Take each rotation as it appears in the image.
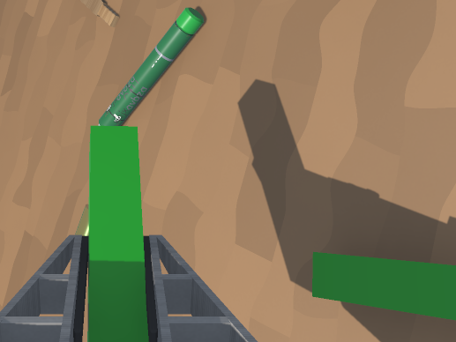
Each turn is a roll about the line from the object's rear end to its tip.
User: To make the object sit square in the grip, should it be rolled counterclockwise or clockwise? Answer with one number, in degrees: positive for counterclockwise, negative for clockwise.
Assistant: +4
